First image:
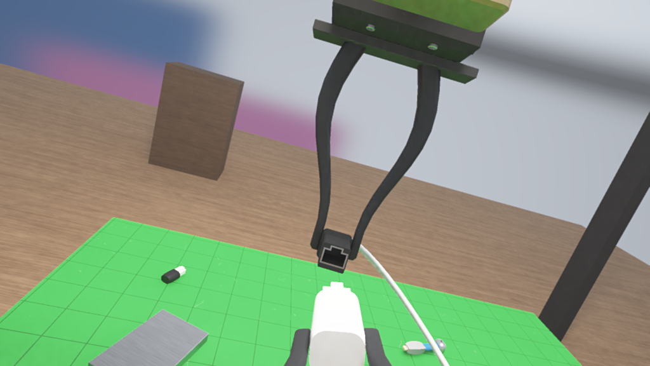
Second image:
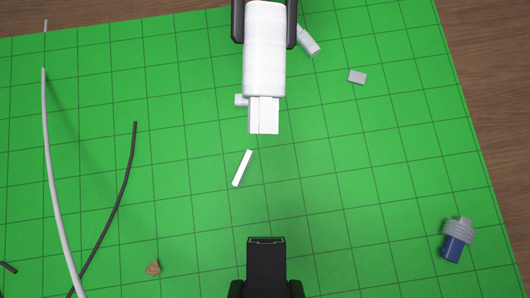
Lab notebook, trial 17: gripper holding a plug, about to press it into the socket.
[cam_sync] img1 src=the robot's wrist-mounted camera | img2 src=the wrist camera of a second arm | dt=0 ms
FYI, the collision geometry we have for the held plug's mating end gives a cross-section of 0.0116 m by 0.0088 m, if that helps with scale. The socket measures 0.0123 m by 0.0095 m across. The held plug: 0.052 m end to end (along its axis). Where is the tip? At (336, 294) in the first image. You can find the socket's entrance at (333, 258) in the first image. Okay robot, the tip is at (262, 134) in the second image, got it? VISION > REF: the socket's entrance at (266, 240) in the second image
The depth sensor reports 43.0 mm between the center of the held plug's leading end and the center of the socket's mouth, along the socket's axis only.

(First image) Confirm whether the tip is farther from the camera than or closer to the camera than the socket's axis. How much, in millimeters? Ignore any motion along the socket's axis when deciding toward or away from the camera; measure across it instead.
farther, 0.6 mm

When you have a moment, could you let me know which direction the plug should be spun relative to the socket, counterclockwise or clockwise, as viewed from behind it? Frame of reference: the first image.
Clockwise

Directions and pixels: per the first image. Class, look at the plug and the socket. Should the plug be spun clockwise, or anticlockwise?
clockwise

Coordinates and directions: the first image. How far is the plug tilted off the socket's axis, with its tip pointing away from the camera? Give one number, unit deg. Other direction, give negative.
+7

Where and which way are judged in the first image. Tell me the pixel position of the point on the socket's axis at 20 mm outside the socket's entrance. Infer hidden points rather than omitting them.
(333, 272)

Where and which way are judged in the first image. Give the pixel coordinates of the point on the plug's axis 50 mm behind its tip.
(337, 351)

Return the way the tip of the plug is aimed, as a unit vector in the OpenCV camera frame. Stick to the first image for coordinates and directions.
[0.02, -0.03, 1.00]

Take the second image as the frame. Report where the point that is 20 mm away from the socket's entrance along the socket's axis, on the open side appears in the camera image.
(266, 189)

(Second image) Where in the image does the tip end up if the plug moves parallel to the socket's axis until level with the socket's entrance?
(262, 240)

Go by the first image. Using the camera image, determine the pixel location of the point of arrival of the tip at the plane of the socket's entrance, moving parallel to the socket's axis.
(336, 259)

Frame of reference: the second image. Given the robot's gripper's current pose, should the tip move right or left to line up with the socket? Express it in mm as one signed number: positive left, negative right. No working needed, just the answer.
-1.5
